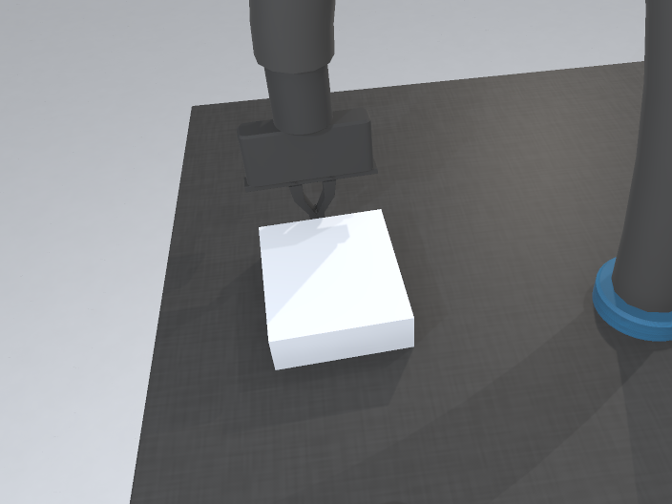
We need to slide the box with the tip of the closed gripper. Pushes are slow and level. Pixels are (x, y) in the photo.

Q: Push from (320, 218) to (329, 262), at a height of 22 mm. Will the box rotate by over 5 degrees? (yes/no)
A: no
